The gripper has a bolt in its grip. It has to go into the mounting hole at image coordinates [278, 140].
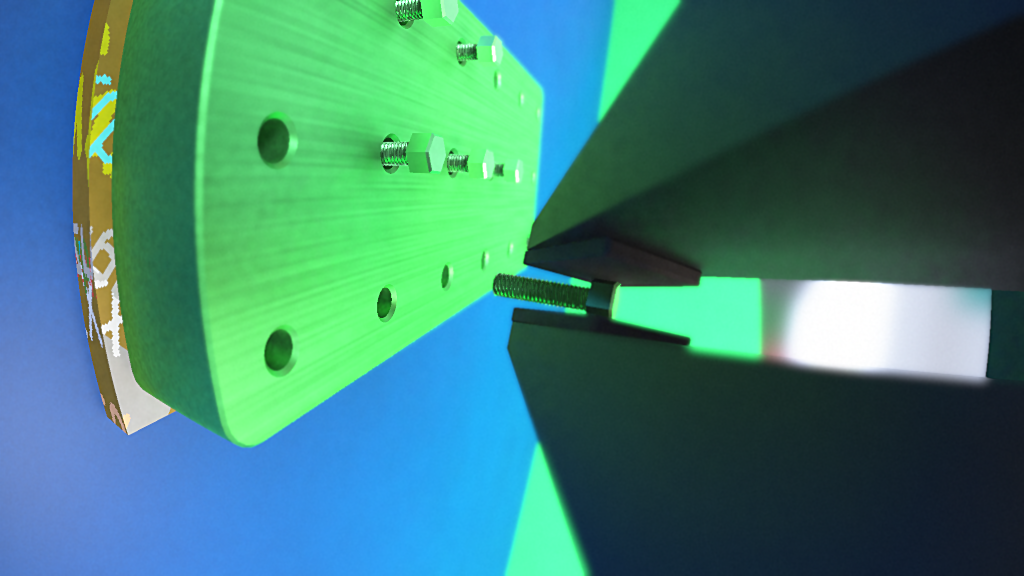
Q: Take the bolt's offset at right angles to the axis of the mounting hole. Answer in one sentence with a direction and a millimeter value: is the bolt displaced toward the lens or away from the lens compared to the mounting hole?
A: It is displaced 30.1 mm away from the lens.
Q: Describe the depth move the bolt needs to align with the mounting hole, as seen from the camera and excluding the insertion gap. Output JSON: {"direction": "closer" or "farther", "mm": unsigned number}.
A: {"direction": "closer", "mm": 30.1}
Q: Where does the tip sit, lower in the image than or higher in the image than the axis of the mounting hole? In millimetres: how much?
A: Lower, 16.9 mm
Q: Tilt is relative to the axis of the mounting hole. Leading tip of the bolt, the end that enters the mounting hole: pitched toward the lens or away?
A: Away
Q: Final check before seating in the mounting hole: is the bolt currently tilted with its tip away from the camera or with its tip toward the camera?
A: It is tilted with its tip 7° away from the camera.
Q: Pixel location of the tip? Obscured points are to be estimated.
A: (496, 283)
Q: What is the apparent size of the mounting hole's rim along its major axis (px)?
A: 46 px
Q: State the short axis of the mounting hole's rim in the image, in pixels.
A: 32 px
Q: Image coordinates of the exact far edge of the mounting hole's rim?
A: (293, 144)
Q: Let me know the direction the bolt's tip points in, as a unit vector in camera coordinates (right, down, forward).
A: [-0.92, -0.16, 0.36]
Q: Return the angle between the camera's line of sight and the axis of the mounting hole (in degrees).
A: 44°
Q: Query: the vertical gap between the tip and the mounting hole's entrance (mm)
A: 18.8 mm
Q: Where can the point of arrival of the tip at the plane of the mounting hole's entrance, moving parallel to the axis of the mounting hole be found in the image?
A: (394, 270)
